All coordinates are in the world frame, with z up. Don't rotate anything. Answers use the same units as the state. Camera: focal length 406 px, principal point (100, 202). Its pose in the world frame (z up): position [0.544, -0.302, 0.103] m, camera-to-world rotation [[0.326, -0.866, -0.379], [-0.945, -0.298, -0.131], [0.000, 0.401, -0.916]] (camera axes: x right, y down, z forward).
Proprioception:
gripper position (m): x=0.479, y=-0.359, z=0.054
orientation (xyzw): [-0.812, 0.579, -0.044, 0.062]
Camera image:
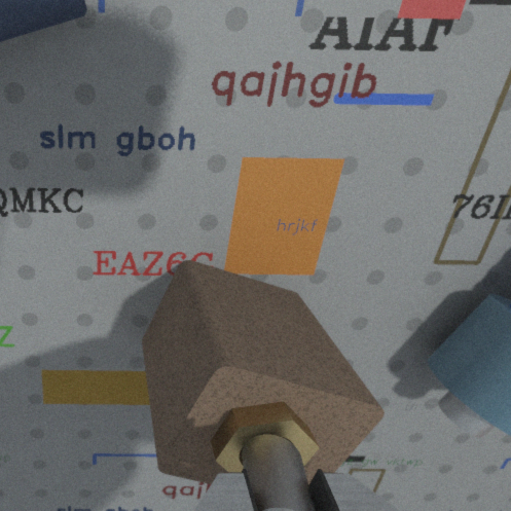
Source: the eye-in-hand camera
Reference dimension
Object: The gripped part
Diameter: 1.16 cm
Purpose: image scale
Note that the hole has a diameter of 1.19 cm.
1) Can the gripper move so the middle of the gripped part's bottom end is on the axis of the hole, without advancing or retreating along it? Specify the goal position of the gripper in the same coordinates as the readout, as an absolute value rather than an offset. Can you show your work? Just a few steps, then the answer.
Now at x=0.479, y=-0.359, z=0.054
Move by x=-0.001, y=-0.001, z=0.000
x: 0.479 - 0.001 = 0.478
y: -0.359 - 0.001 = -0.360
z: 0.054 + 0.000 = 0.054
Answer: x=0.478, y=-0.360, z=0.054
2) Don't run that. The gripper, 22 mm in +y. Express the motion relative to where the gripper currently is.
x=0.000, y=0.022, z=0.000
